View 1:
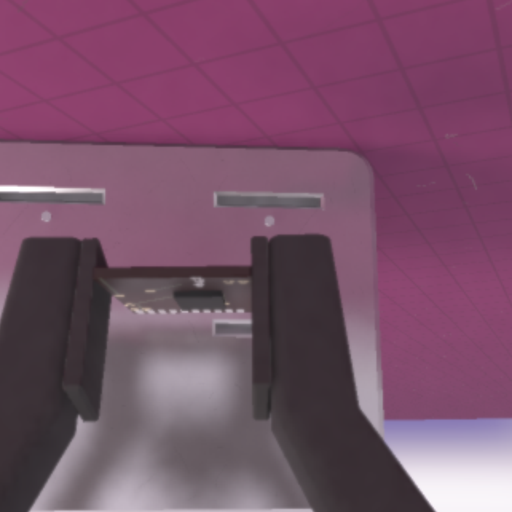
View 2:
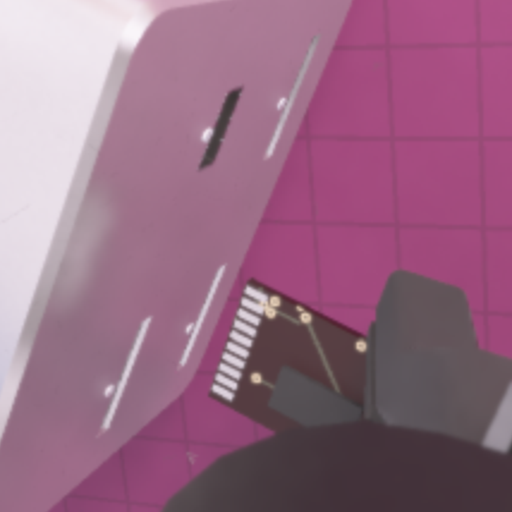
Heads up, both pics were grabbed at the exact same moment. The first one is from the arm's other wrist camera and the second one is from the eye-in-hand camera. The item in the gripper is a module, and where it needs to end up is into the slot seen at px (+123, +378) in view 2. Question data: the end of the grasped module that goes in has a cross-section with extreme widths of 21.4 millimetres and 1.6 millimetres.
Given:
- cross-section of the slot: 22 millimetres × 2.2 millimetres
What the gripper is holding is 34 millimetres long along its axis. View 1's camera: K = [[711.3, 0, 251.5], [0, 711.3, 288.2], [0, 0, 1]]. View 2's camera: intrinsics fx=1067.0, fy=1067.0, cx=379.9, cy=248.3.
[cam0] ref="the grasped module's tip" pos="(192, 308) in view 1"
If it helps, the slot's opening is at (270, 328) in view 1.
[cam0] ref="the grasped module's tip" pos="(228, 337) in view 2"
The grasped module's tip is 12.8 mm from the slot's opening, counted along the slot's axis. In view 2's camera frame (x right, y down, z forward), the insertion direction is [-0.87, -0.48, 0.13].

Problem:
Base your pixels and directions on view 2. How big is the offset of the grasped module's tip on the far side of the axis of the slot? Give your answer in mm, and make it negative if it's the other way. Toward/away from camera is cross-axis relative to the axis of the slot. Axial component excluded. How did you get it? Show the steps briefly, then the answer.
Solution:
Leading end at (228, 337), slot at (123, 378)
Gap along the axis ≈ 12.8 mm
Pushed straight in, it lands at (158, 297)
Its miss has a component of 13.1 px closer to the camera
Scale that way ≈ 1.8 px/mm
Offset = 13.1 / 1.8 = 7.3 mm
Final answer: -7.3
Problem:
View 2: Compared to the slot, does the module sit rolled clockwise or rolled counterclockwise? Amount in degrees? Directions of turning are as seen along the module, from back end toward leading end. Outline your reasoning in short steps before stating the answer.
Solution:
Across its leading end, its midline runs from (209, 393) to (248, 278)
Matched to the slot, that would run from (209, 394) to (249, 278)
So it's rolled about 1° counterclockwise
Final answer: Counterclockwise, 1 deg
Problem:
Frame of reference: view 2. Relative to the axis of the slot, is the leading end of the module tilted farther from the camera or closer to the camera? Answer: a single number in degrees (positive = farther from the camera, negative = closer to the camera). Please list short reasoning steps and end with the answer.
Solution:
If it were straight, the module would be seen about 78° from end-on
It's seen about 74° from end-on
Its back end leans 78 - 74 = 4° closer to the camera, so its leading end points farther from the camera
Final answer: 4
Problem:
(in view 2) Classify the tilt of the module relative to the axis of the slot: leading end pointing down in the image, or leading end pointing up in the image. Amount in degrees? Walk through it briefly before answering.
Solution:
Leading end at (228, 337)
20 mm back along its center line: (342, 397)
If it were straight, that would be at (341, 402)
The difference has a component of 4.4 px up in the image
At about 6.71 px/mm, that's 4.4 / 6.71 = 0.7 mm
Its back end leans asin(0.7 / 20) = 2° that way, so its leading end points down in the image
Final answer: Down, 2 deg
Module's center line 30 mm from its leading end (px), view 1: (175, 277)
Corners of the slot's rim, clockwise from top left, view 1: (215, 322), (324, 323), (324, 334), (215, 333)
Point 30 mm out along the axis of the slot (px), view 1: (287, 298)
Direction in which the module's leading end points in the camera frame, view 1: [0.00, 0.17, 0.98]
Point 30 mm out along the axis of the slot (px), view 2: (284, 473)
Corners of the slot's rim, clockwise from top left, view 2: (141, 325), (148, 320), (106, 428), (99, 434)
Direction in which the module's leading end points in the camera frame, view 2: [-0.88, -0.43, 0.20]
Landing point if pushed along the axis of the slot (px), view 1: (193, 320)
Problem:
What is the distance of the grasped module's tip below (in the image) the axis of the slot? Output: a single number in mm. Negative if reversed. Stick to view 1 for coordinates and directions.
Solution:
-1.5
